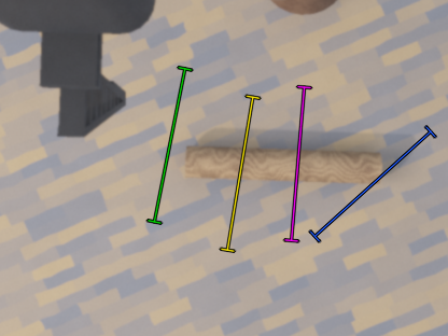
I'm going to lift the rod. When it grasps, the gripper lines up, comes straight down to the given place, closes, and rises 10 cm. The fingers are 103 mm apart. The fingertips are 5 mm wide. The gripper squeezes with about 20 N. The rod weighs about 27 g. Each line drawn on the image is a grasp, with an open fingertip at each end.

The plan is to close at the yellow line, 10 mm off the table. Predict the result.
It's held firmly, and lifts cleanly.
